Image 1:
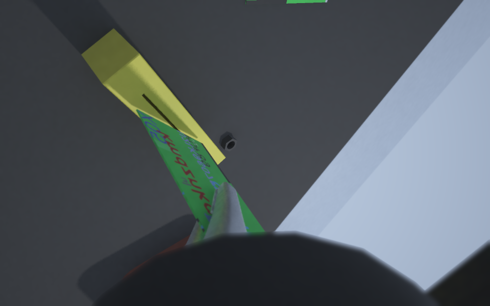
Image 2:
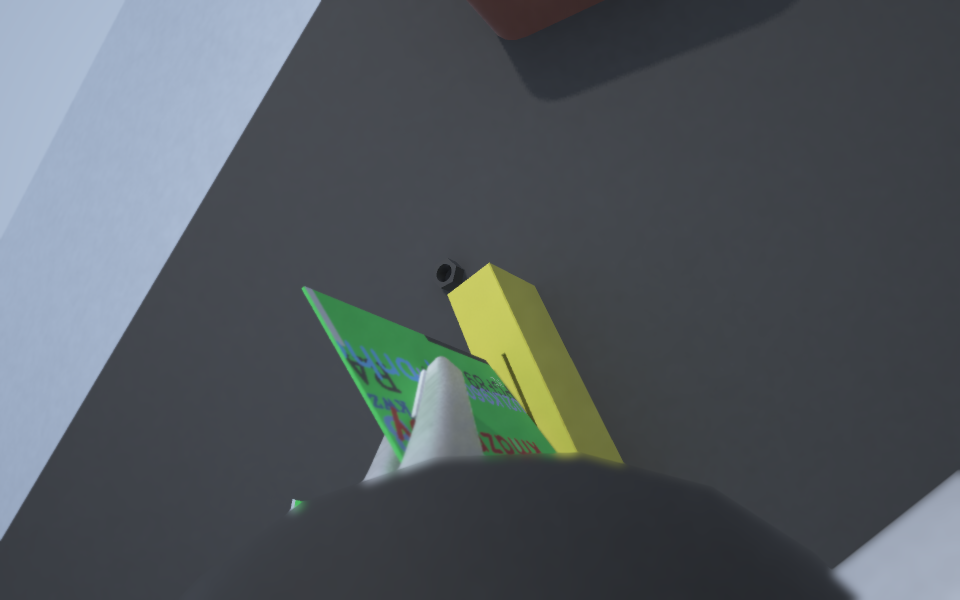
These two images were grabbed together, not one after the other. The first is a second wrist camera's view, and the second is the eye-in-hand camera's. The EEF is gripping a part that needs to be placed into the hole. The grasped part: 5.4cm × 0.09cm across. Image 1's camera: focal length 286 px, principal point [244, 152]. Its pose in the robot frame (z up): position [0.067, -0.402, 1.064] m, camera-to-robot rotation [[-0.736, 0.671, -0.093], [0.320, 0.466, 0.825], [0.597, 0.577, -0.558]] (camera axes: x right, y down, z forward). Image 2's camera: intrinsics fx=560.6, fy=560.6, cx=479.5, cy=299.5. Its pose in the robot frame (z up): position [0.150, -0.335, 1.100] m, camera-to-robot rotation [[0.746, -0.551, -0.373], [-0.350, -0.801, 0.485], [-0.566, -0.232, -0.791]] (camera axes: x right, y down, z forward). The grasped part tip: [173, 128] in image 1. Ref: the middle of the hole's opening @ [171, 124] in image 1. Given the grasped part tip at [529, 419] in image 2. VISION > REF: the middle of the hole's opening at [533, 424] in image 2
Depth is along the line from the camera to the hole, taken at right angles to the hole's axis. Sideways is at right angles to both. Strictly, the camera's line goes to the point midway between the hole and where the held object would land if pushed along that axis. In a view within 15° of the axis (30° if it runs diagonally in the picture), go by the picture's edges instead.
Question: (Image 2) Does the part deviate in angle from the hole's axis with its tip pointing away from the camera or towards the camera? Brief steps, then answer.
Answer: Tip at [529, 419]
50 mm back along its center line: [447, 397]
If it were straight, that would be at [433, 406]
The difference has a component of 12.4 px towards the camera
At about 3.05 px/mm, that's 12.4 / 3.05 = 4.1 mm
Its rear end leans asin(4.1 / 50) = 5° that way, so its tip points away from the camera
So: Away
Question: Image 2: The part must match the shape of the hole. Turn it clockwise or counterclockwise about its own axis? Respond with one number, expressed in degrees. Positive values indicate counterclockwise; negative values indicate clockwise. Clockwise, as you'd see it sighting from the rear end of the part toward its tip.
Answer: -14
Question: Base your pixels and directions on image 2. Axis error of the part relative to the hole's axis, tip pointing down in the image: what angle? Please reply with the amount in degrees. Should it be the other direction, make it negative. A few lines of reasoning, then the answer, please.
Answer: Tip at [529, 419]
50 mm back along its center line: [447, 397]
If it were straight, that would be at [433, 406]
The difference has a component of 10.7 px up in the image
At about 3.99 px/mm, that's 10.7 / 3.99 = 2.7 mm
Its rear end leans asin(2.7 / 50) = 3° that way, so its tip points down in the image
So: 3
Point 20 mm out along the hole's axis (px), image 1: [187, 142]
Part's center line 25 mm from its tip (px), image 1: [191, 156]
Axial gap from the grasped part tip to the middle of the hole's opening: 3.1 mm
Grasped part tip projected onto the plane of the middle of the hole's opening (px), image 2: [534, 419]
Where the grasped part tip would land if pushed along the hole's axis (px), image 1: [171, 126]
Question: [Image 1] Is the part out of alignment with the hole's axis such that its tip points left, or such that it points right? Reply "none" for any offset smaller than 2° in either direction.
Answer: Right
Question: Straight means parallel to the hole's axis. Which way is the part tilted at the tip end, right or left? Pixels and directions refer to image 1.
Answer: Right
